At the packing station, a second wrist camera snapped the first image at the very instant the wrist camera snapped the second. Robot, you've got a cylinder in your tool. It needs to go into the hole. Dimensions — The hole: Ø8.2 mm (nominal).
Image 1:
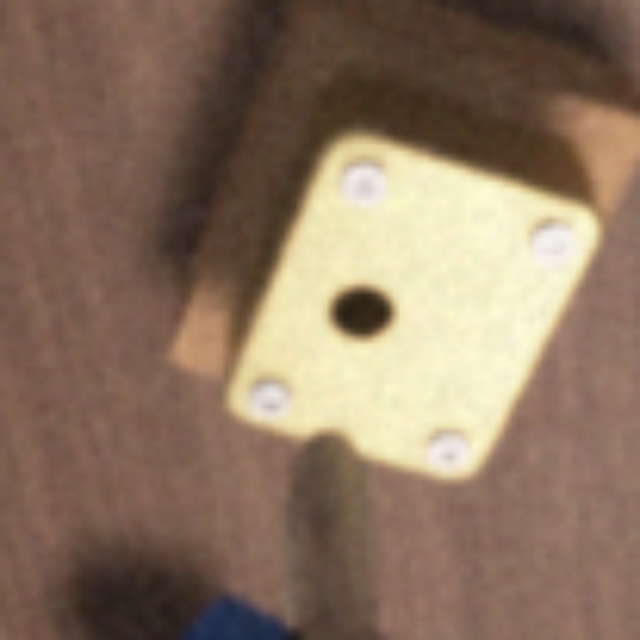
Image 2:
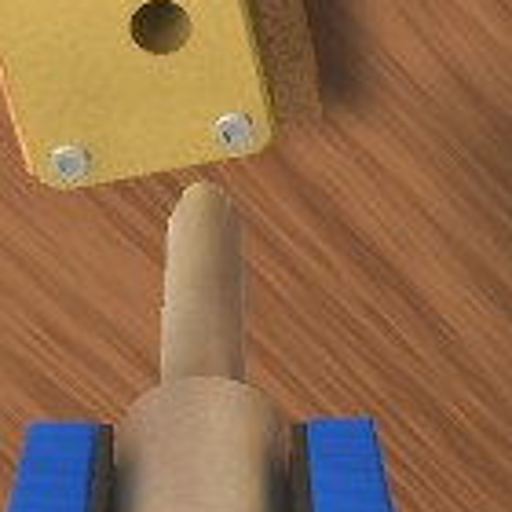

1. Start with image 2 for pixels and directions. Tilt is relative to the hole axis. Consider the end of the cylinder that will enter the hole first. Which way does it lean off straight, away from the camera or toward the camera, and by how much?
Toward the camera, 2°
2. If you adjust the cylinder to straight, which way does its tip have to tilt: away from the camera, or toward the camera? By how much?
Away from the camera, 2 degrees
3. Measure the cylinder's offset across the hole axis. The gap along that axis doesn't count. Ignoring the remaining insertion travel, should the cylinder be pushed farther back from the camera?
No.
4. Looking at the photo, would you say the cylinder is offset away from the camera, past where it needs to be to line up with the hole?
Yes
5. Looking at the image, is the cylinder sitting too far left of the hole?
No
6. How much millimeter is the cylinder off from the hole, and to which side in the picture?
7 mm to the right
